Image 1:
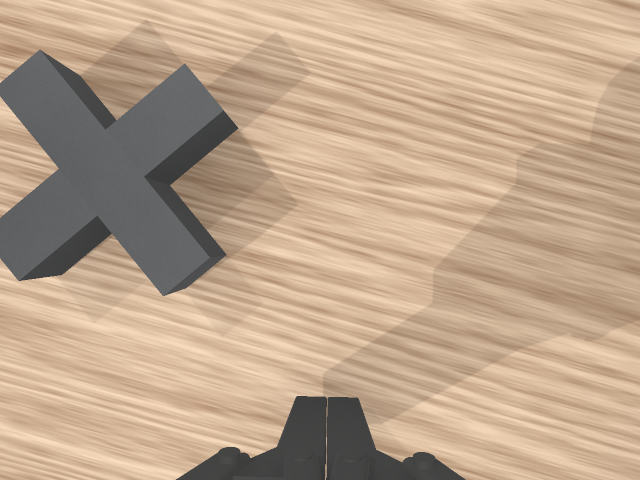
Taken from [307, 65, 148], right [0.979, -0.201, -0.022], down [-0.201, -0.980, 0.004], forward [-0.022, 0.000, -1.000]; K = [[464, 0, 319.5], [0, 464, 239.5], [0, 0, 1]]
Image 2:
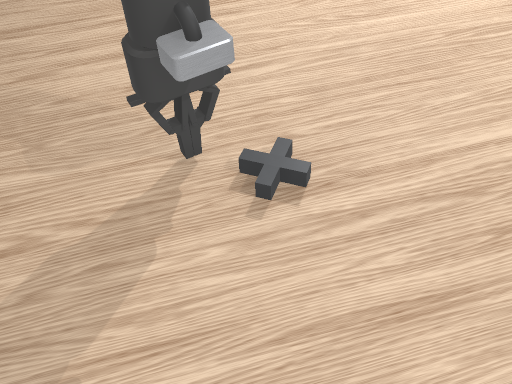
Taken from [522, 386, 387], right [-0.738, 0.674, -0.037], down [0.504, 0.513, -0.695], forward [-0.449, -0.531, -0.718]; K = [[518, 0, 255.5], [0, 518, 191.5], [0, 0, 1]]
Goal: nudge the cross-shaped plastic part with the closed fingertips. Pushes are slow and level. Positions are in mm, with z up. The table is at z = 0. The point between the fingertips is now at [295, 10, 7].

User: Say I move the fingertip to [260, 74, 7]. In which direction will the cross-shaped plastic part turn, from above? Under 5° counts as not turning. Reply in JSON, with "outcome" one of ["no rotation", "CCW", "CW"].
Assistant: {"outcome": "no rotation"}

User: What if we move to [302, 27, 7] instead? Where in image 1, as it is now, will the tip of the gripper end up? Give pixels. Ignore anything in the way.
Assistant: [339, 362]
